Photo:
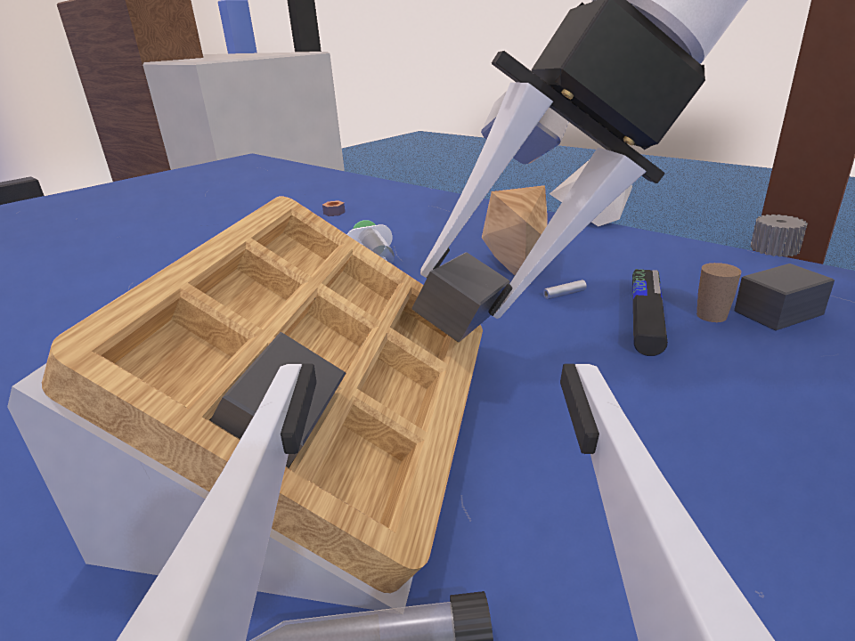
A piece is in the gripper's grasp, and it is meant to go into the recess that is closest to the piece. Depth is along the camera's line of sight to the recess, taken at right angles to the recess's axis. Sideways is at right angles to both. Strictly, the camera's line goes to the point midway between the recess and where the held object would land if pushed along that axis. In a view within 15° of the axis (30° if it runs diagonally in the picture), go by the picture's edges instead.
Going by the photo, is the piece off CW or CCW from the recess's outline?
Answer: It's off 17° CW.
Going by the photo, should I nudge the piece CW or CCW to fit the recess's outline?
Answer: Nudge it 17° CCW.
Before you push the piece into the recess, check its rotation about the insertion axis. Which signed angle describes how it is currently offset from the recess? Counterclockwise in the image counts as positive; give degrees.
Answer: -17°
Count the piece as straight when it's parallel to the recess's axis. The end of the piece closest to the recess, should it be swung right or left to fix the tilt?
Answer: It should be swung left.
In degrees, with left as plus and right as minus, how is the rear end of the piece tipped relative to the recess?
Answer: +8°
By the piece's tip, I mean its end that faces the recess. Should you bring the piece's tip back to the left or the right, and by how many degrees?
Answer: The left, 8°
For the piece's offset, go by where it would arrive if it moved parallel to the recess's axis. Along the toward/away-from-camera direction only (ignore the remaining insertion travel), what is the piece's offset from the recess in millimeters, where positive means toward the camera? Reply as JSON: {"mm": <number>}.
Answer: {"mm": -6}
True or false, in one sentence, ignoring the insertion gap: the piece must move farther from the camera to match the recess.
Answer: False, it must not move farther from the camera.
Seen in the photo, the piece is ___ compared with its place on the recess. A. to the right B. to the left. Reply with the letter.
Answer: A
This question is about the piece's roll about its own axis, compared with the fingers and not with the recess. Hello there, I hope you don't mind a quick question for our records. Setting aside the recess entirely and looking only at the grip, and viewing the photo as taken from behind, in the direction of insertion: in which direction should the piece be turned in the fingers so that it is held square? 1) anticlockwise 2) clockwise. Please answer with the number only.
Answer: 1
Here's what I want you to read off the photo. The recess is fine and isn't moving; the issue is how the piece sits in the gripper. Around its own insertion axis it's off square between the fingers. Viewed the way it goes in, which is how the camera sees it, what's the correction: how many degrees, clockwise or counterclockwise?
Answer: 29 degrees counterclockwise
